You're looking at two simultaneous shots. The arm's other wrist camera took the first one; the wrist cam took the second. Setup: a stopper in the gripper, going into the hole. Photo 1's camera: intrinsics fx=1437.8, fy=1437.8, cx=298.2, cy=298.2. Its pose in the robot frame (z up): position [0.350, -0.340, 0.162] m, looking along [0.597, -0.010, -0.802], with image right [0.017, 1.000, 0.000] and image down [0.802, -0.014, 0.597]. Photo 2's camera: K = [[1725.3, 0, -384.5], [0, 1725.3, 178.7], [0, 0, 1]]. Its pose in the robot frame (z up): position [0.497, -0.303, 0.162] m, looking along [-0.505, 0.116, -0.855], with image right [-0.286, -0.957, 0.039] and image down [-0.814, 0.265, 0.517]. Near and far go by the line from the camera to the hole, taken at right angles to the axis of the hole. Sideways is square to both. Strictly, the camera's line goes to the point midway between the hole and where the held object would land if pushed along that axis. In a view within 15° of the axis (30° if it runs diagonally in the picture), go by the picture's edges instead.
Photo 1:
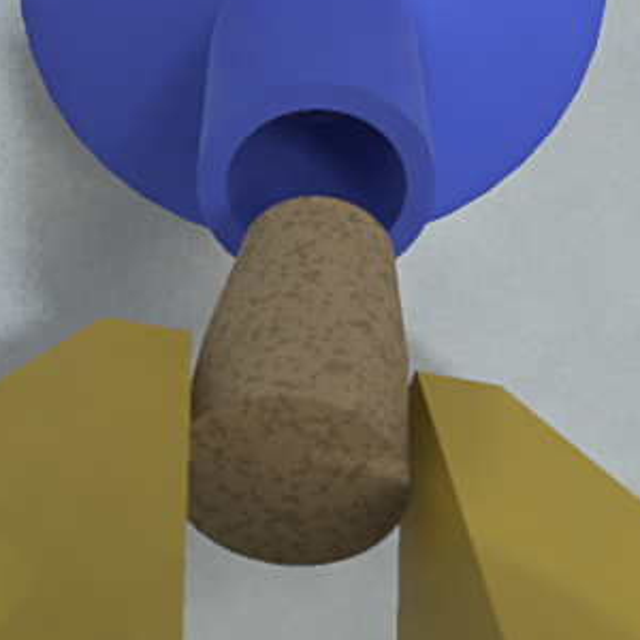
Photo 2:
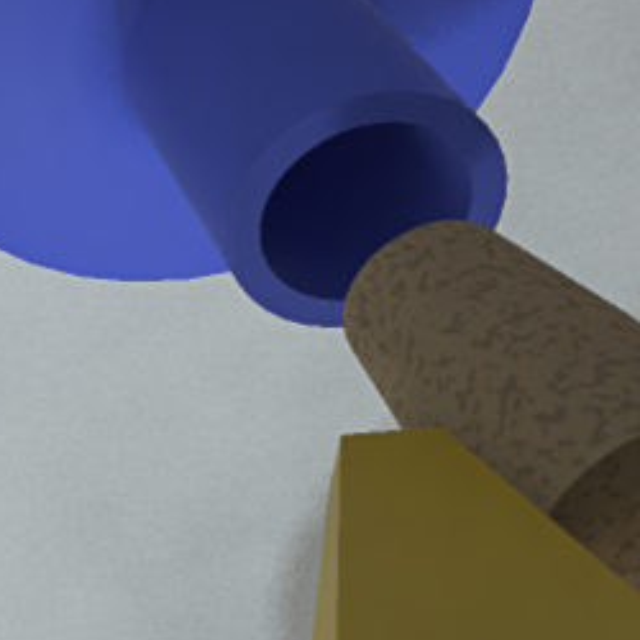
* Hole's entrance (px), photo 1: (316, 188)
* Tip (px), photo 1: (318, 260)
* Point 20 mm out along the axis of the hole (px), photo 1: (319, 332)
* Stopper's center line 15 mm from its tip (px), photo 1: (301, 385)
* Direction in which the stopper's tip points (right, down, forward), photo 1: [0.09, -0.62, 0.78]
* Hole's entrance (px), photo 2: (365, 214)
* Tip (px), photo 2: (429, 298)
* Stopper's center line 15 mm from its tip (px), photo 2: (561, 429)
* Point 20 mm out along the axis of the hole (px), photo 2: (495, 382)
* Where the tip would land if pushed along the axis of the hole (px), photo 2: (365, 214)
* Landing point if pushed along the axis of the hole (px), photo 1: (316, 188)

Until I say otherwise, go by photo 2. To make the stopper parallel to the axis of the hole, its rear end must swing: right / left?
Left

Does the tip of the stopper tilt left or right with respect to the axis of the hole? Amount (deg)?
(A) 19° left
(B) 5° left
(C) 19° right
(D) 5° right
B
